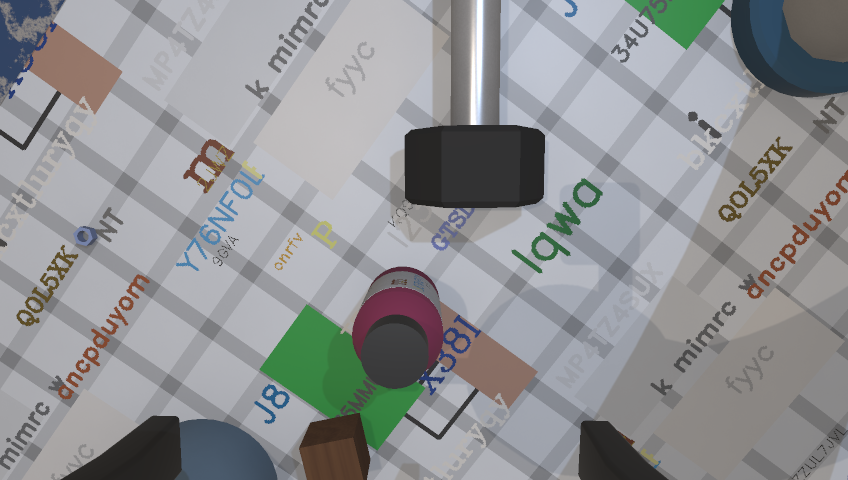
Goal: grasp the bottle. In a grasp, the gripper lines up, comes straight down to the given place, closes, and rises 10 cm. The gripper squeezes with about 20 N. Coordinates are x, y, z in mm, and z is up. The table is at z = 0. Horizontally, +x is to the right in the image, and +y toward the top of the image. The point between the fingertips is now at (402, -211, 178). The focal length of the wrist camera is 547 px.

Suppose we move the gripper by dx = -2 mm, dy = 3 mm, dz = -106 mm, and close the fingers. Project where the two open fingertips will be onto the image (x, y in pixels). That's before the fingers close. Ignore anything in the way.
(281, 316) and (507, 319)

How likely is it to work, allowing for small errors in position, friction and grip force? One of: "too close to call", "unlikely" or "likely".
too close to call

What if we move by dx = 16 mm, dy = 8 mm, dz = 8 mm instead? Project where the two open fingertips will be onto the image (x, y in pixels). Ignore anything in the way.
(233, 430) and (659, 435)
